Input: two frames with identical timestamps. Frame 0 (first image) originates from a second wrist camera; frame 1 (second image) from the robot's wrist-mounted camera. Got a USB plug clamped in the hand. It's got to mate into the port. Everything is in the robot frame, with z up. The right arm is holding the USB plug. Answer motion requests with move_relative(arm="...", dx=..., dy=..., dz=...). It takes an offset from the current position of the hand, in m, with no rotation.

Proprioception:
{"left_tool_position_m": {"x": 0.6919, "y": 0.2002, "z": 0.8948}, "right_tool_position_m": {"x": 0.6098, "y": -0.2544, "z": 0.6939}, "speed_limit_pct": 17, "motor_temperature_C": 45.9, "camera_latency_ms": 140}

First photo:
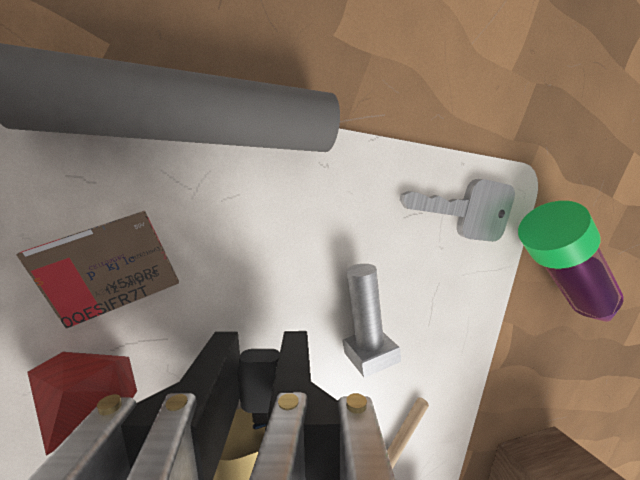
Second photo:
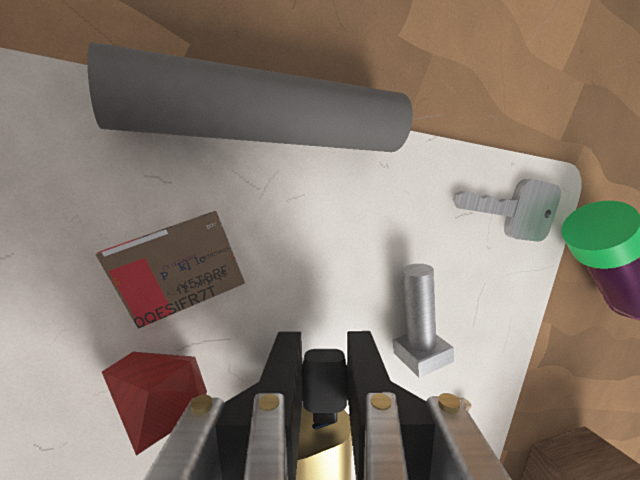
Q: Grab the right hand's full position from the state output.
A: {"x": 0.6098, "y": -0.2544, "z": 0.6939}
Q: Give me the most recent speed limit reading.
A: 17%
